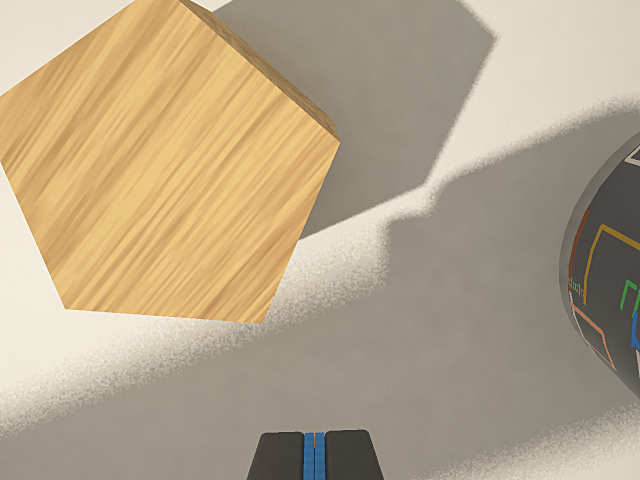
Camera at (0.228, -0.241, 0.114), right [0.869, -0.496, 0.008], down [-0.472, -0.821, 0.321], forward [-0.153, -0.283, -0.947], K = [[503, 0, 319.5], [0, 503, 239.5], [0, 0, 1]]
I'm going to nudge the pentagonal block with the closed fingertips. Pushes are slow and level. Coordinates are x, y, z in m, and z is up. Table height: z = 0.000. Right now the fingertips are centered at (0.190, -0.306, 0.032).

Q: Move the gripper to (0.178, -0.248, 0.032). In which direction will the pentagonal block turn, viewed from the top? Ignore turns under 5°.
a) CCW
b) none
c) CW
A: c
